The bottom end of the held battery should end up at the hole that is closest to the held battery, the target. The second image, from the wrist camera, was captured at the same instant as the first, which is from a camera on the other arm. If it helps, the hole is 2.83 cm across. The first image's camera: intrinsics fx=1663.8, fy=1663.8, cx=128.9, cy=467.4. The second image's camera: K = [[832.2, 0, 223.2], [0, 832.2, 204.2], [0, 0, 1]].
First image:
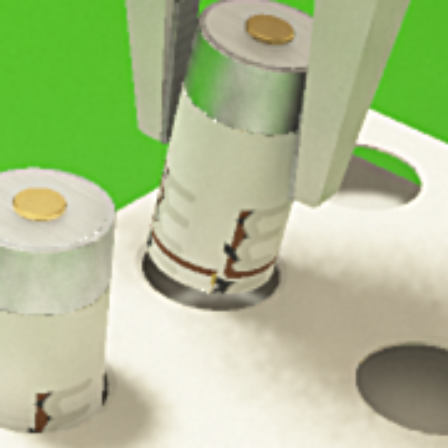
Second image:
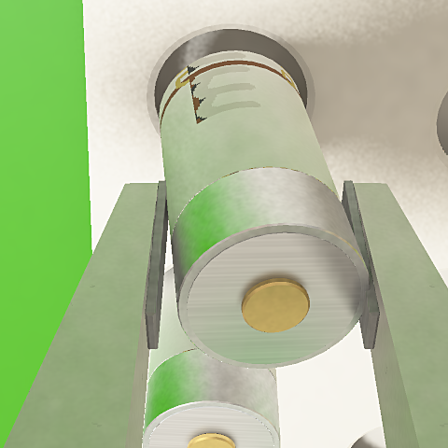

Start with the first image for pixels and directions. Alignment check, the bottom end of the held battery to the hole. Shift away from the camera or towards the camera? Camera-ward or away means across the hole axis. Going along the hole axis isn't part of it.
away
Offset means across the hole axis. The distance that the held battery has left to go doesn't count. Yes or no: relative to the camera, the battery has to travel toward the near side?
No
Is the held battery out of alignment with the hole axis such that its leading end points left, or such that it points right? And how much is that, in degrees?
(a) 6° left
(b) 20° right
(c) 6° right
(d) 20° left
a
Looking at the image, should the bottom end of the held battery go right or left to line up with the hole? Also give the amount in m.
0.001 m right
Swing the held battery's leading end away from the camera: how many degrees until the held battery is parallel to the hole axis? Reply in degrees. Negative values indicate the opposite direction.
-2
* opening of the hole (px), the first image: (211, 266)
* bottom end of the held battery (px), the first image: (210, 254)
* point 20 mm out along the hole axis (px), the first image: (222, 181)
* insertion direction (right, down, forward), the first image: [-0.07, 0.75, 0.66]
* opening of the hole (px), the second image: (230, 101)
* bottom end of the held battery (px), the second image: (230, 115)
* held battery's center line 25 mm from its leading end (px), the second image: (249, 194)
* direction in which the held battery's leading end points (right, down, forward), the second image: [-0.11, -0.58, 0.80]
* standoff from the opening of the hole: 0.003 m
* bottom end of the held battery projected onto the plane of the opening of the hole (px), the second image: (230, 105)
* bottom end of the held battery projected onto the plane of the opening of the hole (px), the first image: (208, 268)
